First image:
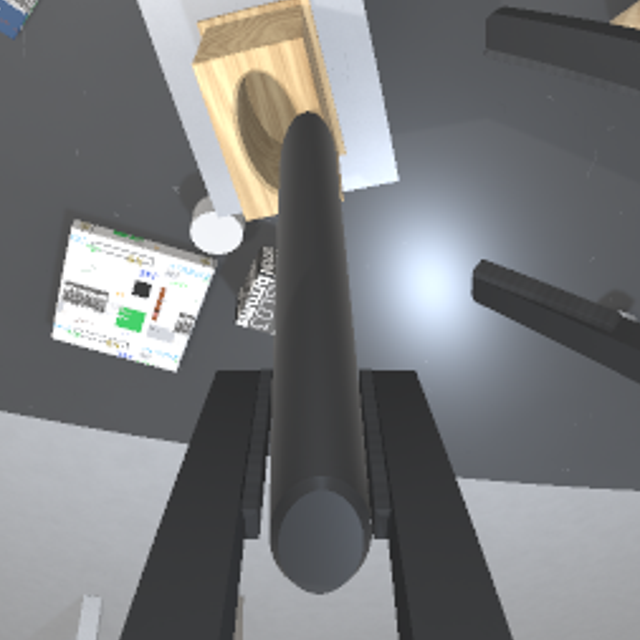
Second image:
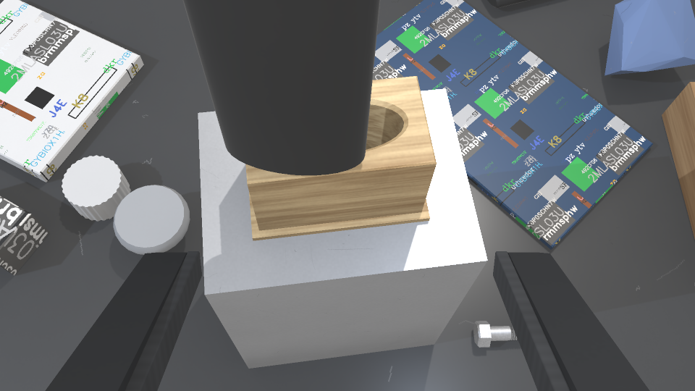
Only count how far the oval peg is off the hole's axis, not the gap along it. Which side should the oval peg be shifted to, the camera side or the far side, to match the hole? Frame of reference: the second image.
The far side, 7.3 mm.
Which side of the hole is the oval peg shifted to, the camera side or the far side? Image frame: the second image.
The camera side, 7.3 mm.
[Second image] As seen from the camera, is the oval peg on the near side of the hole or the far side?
near
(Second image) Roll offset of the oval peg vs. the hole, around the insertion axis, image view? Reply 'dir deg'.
cw 12.9
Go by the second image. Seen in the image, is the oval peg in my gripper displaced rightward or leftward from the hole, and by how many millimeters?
Leftward, 10.0 mm
